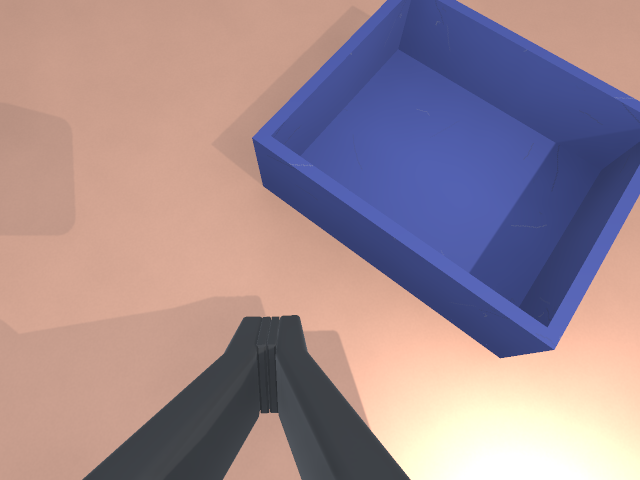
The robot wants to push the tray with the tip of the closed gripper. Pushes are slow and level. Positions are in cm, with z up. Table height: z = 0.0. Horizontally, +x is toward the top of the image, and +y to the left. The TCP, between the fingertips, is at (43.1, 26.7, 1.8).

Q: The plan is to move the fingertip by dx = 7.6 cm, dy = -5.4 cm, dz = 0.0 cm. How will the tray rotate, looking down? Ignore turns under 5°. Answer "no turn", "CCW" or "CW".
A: CW
